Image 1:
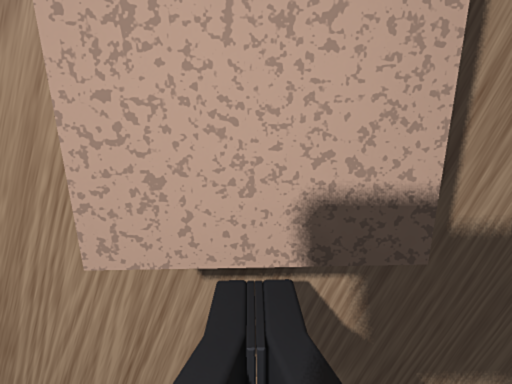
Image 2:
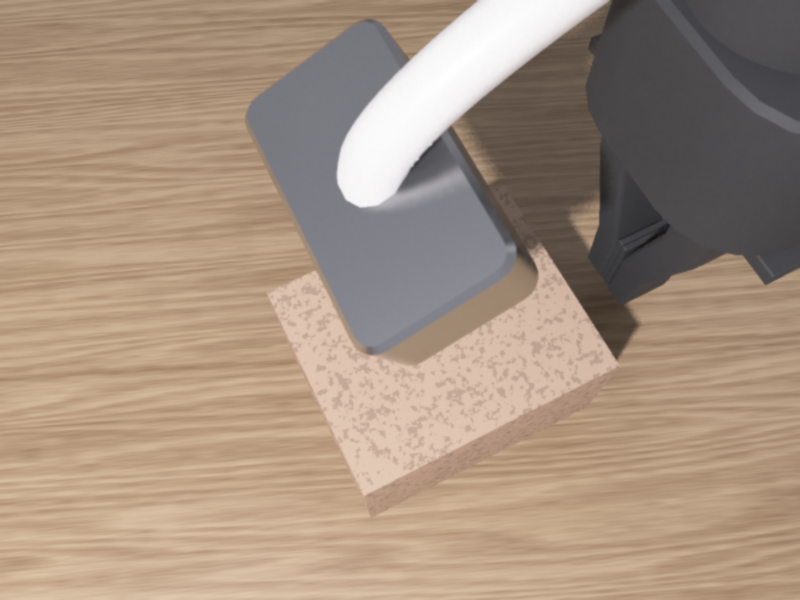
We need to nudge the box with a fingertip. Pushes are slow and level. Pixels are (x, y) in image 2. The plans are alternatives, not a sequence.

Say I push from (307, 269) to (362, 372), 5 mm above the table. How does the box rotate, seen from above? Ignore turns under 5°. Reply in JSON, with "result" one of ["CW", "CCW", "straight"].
{"result": "CCW"}

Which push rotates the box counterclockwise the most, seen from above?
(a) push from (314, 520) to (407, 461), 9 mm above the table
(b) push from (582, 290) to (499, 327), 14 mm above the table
(a)

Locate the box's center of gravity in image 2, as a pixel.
(436, 353)

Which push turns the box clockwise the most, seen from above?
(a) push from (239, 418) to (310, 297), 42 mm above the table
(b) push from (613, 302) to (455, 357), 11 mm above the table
(a)

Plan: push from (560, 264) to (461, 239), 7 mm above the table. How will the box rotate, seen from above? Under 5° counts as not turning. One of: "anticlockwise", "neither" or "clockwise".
anticlockwise

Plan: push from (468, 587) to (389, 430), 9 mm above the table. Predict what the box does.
It slides, and turns clockwise by about 25° (seen from above).

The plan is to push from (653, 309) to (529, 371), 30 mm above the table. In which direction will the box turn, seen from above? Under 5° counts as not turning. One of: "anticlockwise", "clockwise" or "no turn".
clockwise

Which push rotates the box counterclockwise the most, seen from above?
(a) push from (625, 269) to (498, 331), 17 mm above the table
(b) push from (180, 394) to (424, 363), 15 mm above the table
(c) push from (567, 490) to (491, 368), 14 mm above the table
(c)
